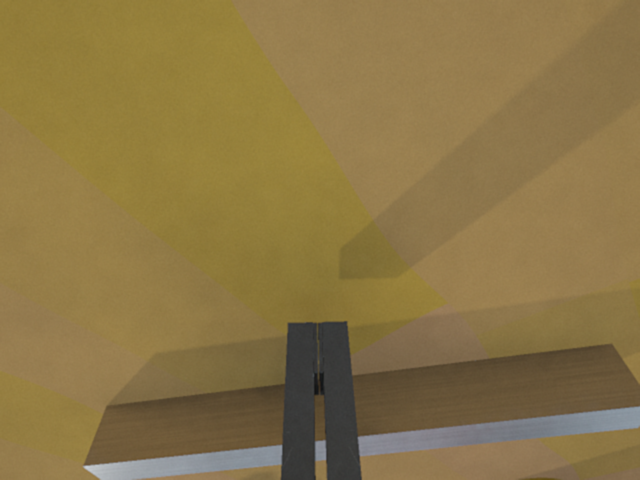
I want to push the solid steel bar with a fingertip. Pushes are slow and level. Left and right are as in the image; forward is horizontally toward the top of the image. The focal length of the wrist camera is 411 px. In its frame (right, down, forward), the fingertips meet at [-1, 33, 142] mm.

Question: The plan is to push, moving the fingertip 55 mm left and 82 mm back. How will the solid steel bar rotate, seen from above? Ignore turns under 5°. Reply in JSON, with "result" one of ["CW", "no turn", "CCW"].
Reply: {"result": "CCW"}
